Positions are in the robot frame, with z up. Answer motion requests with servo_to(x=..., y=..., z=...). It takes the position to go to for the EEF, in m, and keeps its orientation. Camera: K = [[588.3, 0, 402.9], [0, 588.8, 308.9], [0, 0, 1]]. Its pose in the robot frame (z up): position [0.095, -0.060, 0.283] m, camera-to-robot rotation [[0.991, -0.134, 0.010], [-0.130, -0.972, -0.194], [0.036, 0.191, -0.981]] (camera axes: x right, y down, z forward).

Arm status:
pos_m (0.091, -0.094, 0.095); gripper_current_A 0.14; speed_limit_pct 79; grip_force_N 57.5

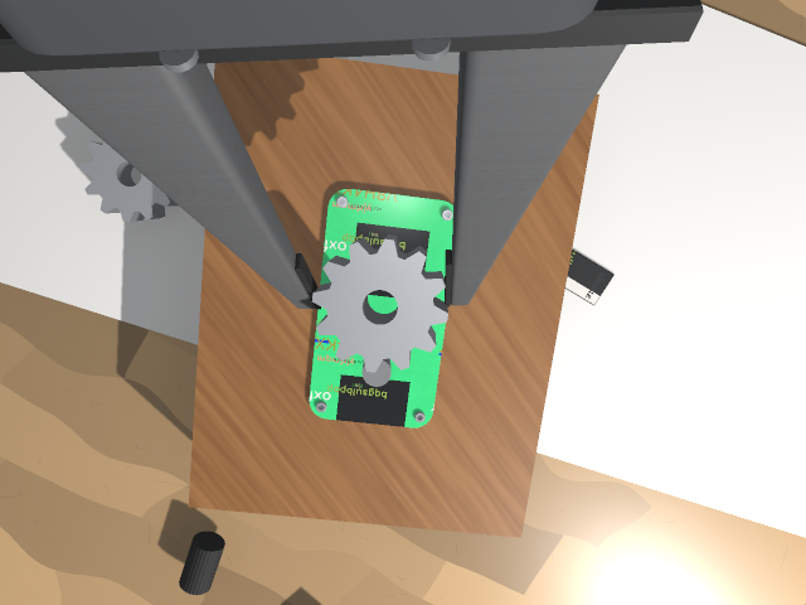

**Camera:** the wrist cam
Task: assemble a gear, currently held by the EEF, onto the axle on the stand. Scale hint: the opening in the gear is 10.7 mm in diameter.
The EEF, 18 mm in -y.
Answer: servo_to(x=0.091, y=-0.112, z=0.095)

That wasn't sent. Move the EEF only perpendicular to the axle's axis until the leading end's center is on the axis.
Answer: servo_to(x=0.085, y=-0.122, z=0.095)
